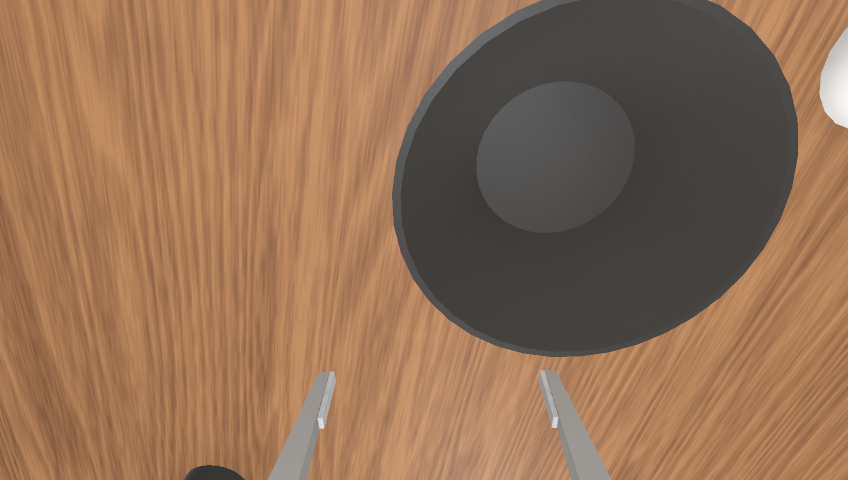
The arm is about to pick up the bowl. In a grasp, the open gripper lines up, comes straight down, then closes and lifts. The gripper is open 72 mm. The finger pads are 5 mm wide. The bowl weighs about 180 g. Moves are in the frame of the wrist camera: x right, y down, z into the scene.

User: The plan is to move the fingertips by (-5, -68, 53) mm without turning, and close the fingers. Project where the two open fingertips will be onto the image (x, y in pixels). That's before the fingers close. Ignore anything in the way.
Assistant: (345, 198) and (498, 196)

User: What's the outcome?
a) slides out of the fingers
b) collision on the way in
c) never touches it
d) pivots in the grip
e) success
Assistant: d

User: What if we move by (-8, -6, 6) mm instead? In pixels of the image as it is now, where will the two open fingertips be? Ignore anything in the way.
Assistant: (317, 355) and (513, 353)

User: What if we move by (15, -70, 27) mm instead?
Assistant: (383, 187) and (557, 185)

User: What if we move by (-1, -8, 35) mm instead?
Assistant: (347, 333) and (514, 331)

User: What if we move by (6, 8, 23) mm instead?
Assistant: (361, 378) and (539, 377)

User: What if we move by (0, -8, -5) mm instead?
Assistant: (333, 357) and (543, 355)

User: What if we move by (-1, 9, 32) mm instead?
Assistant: (348, 374) and (518, 373)

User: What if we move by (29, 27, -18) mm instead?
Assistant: (414, 477) and (644, 477)
